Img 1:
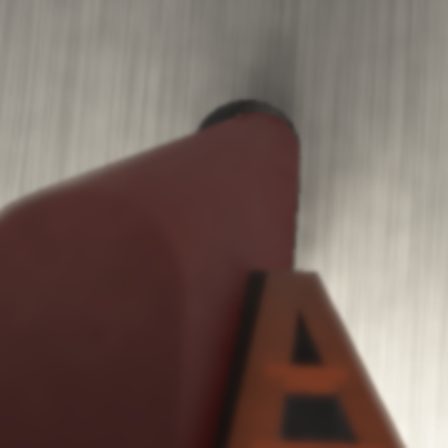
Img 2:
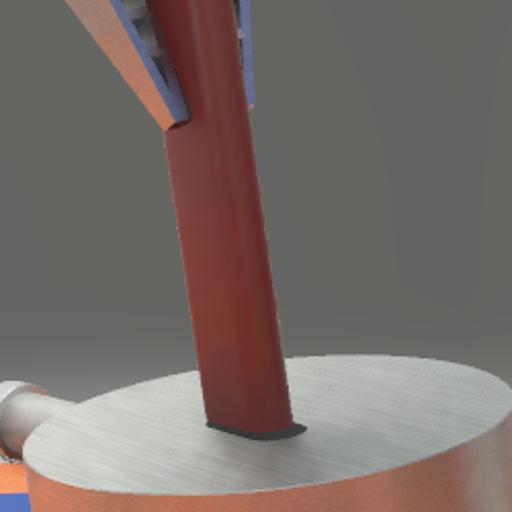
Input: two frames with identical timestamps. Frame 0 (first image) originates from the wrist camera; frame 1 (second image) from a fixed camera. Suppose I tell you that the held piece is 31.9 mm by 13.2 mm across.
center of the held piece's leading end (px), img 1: (251, 221)
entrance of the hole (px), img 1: (240, 220)
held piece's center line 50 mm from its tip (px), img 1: (213, 271)
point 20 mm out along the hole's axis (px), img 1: (227, 235)
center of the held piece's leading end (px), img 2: (248, 420)
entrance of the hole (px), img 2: (255, 426)
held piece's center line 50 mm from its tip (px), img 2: (222, 243)
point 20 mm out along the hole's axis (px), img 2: (245, 356)
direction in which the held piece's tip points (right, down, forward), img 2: [0.17, 0.98, 0.14]
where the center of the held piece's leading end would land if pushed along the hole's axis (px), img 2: (249, 427)
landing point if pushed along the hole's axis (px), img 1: (252, 220)
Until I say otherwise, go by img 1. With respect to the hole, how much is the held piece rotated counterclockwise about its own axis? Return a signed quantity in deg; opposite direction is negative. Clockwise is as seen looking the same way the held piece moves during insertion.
0
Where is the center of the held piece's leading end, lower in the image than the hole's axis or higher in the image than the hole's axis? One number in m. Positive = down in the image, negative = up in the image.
0.000
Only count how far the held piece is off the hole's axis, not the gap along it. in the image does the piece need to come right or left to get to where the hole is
left
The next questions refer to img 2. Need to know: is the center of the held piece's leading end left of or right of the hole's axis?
left
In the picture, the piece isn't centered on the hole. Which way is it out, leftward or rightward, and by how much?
Leftward, 1 mm
